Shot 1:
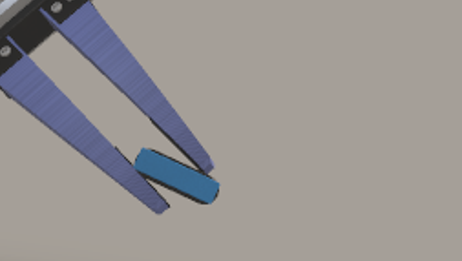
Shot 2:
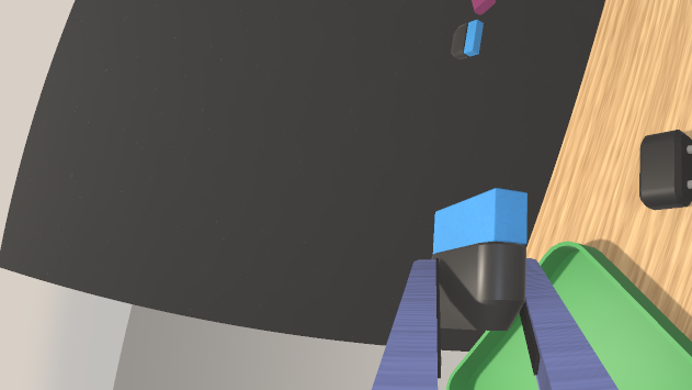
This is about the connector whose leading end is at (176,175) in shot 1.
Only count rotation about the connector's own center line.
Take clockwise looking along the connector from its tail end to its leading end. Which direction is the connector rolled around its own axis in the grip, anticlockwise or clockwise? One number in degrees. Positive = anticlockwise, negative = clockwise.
-24
